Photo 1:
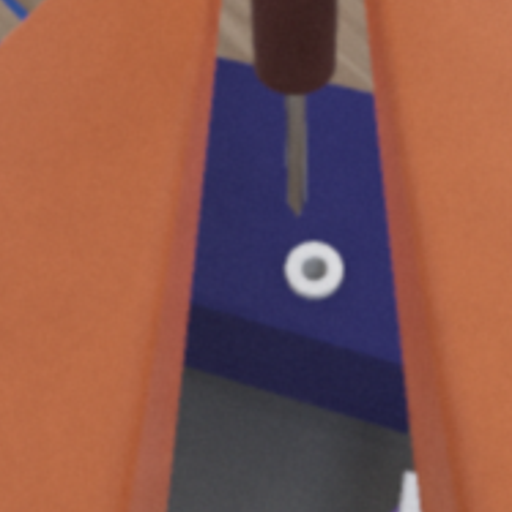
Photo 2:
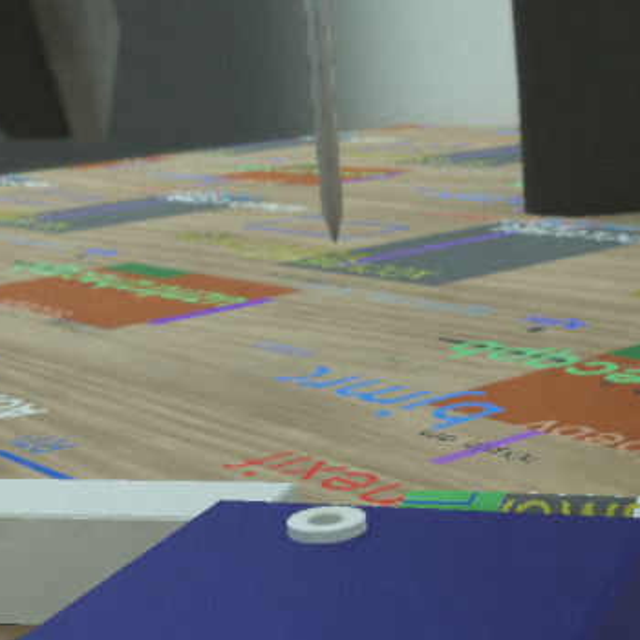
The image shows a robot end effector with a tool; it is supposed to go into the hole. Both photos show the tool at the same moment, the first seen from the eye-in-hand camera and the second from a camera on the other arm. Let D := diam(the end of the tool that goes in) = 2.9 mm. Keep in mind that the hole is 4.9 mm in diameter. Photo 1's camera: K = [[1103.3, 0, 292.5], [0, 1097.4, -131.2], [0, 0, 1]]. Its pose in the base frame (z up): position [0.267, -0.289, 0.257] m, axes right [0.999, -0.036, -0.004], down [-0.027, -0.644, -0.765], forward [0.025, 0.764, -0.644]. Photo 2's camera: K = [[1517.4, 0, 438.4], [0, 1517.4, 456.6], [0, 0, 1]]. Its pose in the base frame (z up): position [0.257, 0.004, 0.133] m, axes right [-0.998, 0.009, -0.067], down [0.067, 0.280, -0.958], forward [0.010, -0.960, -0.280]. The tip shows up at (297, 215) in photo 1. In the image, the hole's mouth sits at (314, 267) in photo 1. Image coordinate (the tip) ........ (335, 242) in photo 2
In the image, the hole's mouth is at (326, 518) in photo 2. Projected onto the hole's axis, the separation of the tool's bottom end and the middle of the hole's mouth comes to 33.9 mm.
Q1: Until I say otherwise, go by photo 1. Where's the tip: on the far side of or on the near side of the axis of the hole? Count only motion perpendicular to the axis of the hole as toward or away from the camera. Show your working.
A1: Photo 1: tip at (297, 215), hole at (314, 267)
Photo 2: tip at (335, 242), hole at (326, 518)
Let g be the gap along the axis, d the offset away from photo 1's camera, and s the offset to the right in photo 1
s ≈ -2.9 mm
In photo 1 it looks 7.6 mm out along the axis: 0.5 g + 0.87 d + 0.01 s = 7.6
In photo 2 it looks 35.4 mm out along the axis: 0.95 g - 0.31 d + 0.04 s = 35.4
Solving: g = 33.9 mm, d = -10.7 mm
Answer: Near side
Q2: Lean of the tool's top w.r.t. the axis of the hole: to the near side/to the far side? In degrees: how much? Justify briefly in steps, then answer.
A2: If it were straight, the tool would be seen about 32° from end-on
It's seen about 33° from end-on
Its top leans 33 - 32 = 1° to the far side, so its tip points to the near side
Answer: 1° to the far side
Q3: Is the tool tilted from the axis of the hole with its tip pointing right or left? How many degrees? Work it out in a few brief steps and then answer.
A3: Tip at (297, 215)
30 mm back along its center line: (295, 92)
If it were straight, that would be at (296, 93)
The difference has a component of 1.3 px left
At about 7.25 px/mm, that's 1.3 / 7.25 = 0.2 mm
Its top leans asin(0.2 / 30) = 0° that way
Answer: 0°
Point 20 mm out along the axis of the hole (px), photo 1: (315, 206)
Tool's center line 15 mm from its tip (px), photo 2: (325, 124)
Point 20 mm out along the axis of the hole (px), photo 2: (312, 367)
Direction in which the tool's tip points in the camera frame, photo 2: [0.06, 0.96, 0.29]
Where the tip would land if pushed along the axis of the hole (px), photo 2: (356, 492)
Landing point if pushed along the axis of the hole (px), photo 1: (297, 323)
